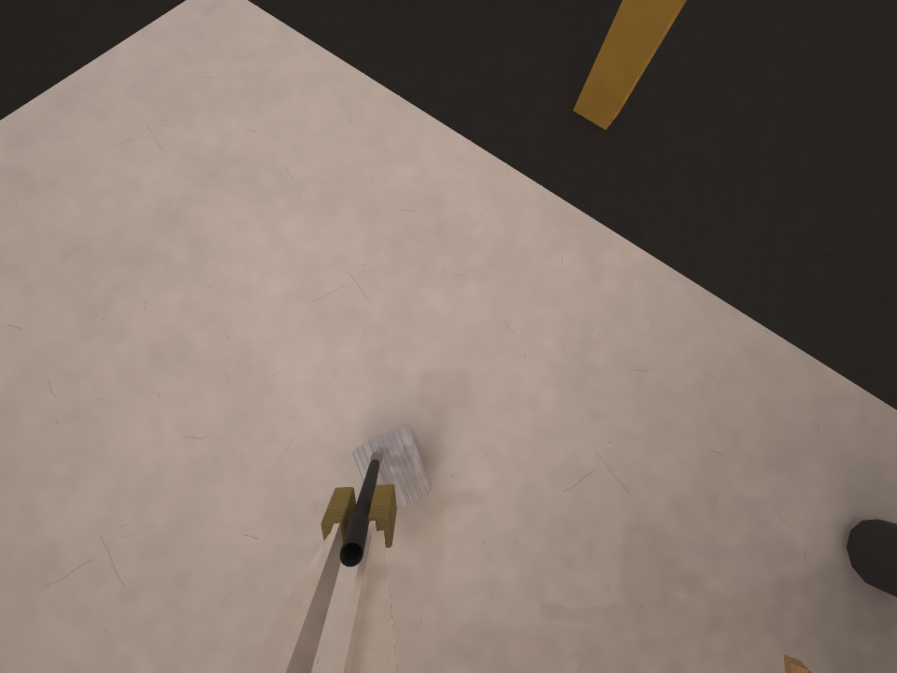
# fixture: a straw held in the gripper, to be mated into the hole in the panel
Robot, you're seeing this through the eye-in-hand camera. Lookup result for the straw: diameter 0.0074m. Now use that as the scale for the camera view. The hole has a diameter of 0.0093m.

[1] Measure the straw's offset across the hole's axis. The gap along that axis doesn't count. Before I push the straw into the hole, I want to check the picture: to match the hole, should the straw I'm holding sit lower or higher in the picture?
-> higher
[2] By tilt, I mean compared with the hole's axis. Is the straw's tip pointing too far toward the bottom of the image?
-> No
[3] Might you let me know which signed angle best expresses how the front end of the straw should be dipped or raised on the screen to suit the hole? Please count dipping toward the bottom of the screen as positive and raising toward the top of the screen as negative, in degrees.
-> +5.3°
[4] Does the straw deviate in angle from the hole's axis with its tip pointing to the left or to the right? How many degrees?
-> 6.3° left
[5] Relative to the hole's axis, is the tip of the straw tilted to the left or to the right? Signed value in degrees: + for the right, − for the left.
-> -6.3
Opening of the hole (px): [376, 458]
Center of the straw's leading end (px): [374, 464]
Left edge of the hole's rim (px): [370, 458]
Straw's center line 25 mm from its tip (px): [372, 471]
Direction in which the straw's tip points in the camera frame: [-0.17, 0.18, 0.97]
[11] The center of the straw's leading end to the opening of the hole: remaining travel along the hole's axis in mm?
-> Hard to tell from nearly end-on: roughly 1 to 29 mm. A look from the side would settle it.
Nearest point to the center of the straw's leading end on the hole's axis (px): [374, 459]
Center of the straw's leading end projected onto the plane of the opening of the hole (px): [376, 463]
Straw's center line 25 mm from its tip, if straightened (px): [368, 468]
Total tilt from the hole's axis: 8.2°
